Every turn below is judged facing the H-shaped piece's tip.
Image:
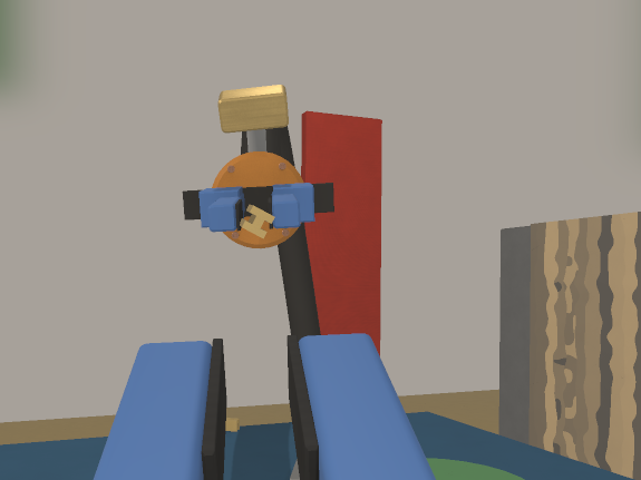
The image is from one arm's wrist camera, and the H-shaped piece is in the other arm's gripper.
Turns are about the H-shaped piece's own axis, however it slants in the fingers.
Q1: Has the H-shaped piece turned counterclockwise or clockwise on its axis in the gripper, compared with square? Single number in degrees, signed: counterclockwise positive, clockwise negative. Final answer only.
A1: -31
